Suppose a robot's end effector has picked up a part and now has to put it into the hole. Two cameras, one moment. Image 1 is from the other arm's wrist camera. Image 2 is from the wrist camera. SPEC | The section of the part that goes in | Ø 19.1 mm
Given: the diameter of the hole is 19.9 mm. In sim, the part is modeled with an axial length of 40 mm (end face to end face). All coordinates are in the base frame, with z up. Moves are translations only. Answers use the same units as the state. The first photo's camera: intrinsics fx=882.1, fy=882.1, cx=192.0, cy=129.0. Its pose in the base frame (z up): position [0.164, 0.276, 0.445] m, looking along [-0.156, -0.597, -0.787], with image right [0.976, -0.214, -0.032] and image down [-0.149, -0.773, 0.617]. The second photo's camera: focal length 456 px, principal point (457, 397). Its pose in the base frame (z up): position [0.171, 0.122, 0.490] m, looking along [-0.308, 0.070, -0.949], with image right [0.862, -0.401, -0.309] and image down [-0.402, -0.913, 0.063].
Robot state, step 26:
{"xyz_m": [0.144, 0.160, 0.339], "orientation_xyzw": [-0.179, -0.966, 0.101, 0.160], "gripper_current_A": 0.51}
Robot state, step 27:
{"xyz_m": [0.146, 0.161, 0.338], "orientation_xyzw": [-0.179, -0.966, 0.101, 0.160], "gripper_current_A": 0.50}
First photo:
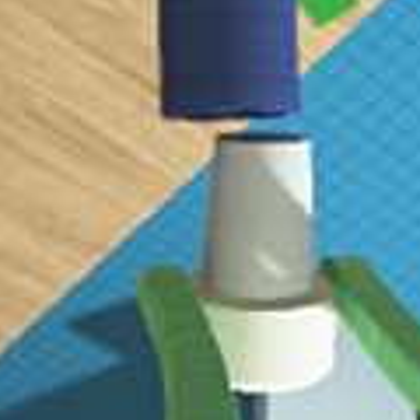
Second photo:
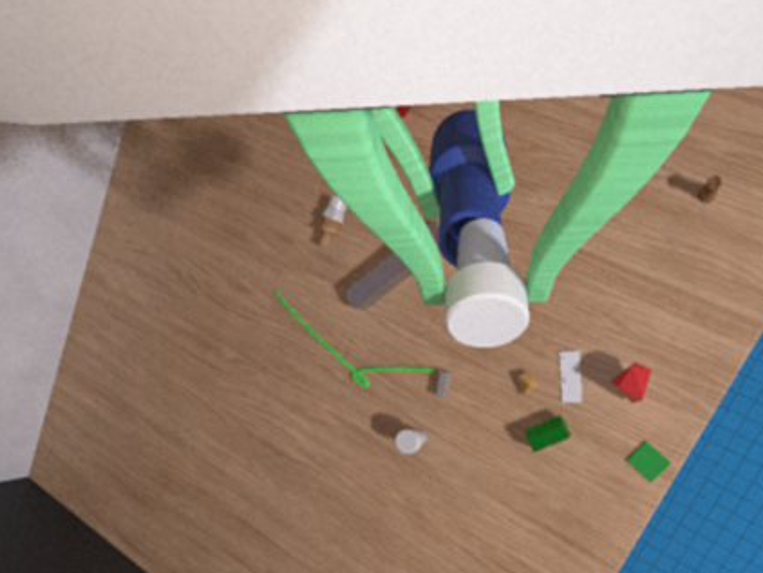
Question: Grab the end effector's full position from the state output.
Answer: [0.146, 0.161, 0.338]
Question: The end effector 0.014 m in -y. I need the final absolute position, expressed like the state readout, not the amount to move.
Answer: [0.146, 0.147, 0.338]
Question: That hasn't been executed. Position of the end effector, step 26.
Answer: [0.144, 0.160, 0.339]
